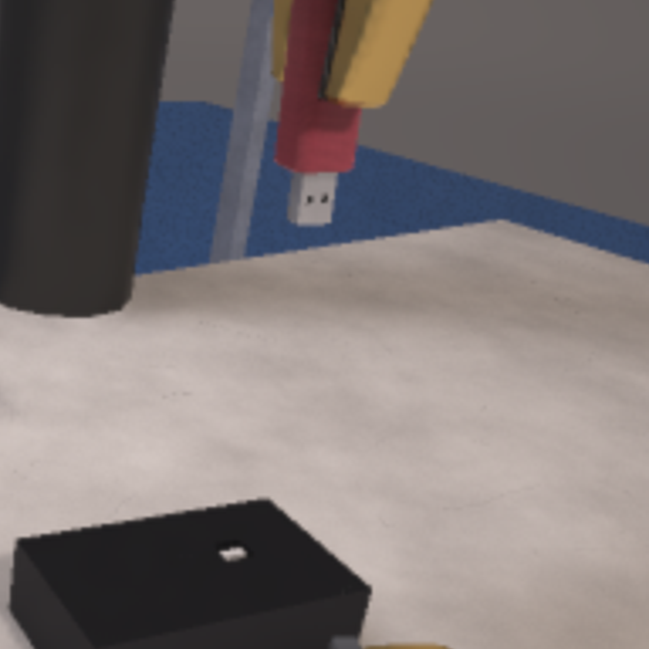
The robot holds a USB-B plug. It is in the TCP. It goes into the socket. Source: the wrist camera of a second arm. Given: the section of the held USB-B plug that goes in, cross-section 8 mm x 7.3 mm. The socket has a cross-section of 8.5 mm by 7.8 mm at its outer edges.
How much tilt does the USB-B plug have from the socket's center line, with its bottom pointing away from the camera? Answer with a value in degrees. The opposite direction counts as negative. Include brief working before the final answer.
If it were straight, the USB-B plug would be seen about 76° from end-on
It's seen about 75° from end-on
Its rear end leans 76 - 75 = 1° towards the camera, so its bottom points away from the camera
So: 1
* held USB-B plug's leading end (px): (306, 220)
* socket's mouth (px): (232, 549)
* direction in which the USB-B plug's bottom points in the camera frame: [-0.03, 0.90, 0.43]
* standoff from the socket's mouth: 84.8 mm
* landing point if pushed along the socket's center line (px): (241, 545)
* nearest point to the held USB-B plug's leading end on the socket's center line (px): (296, 221)
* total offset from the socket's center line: 3.3 mm
